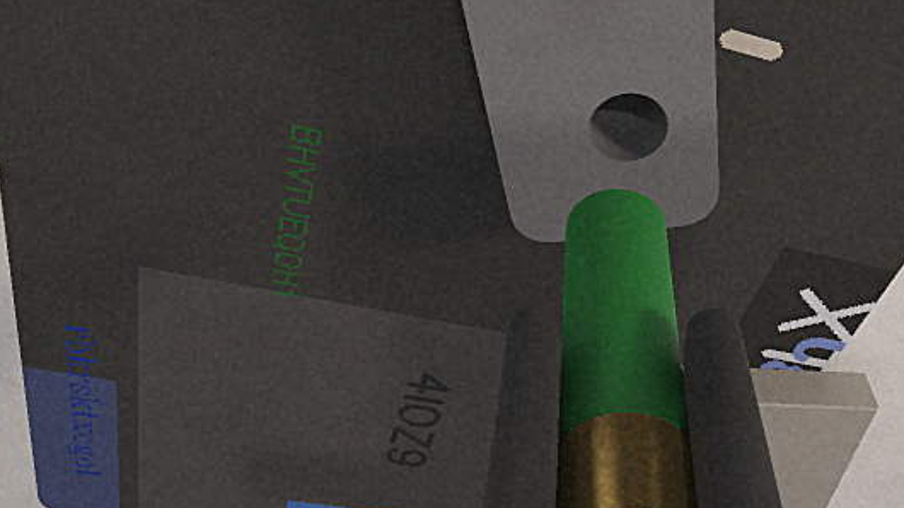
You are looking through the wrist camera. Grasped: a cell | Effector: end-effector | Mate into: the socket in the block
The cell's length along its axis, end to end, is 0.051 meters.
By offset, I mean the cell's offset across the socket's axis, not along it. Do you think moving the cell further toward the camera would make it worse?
Yes
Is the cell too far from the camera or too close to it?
Too close to the camera, by 6.9 mm.
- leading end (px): (615, 227)
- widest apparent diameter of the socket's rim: 80 px
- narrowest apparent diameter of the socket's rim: 67 px
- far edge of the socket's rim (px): (632, 160)
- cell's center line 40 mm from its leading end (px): (624, 465)
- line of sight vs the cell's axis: 39.2°
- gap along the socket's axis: 36.2 mm
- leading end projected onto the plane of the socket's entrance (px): (599, 99)
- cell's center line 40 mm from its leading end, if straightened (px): (645, 464)
